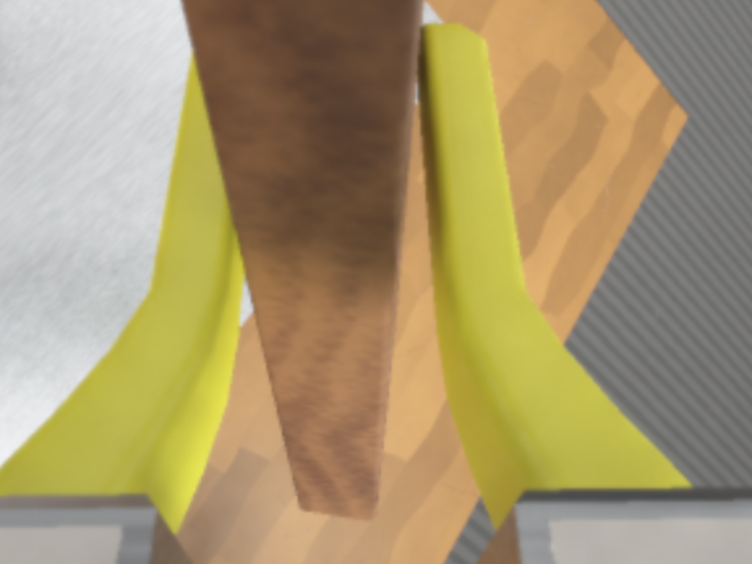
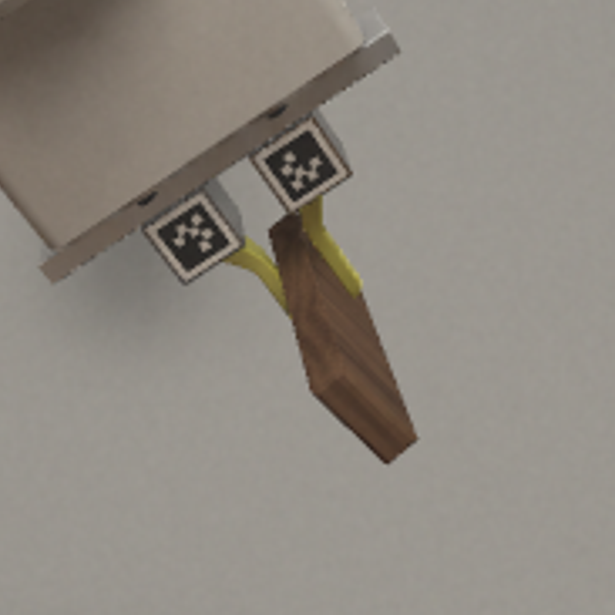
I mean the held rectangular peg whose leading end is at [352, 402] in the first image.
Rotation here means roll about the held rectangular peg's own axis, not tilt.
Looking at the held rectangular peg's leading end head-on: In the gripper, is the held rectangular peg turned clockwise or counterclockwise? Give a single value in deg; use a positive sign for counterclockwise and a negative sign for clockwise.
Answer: 8
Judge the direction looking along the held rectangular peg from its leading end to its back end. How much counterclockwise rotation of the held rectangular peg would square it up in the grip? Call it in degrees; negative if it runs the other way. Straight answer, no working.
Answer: -8
